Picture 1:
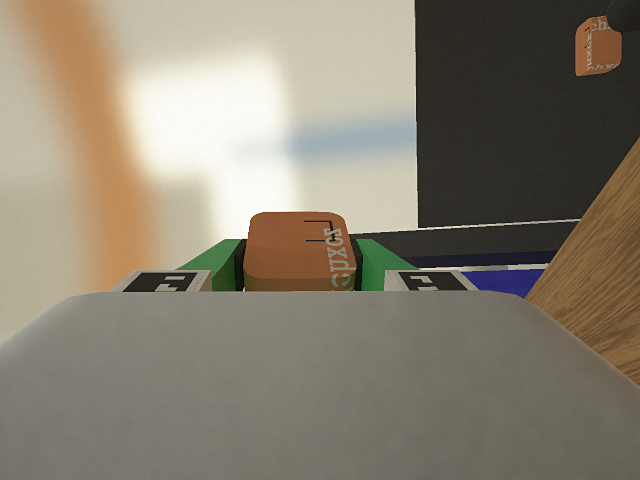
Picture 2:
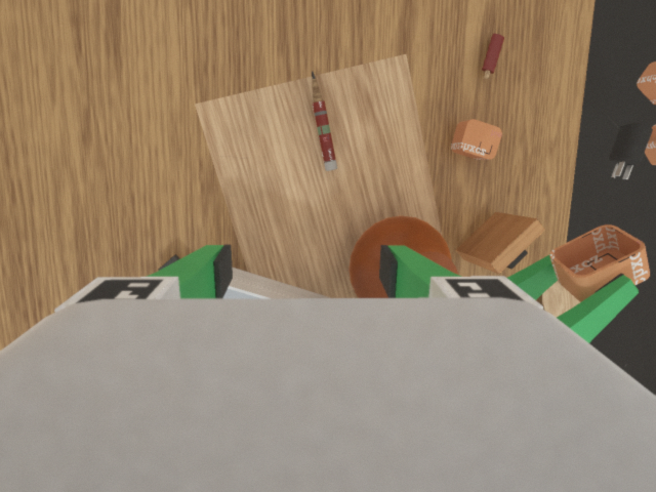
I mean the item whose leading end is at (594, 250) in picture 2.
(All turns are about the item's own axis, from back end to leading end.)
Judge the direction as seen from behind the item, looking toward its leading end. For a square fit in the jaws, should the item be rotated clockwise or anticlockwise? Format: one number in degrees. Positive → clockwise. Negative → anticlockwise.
2
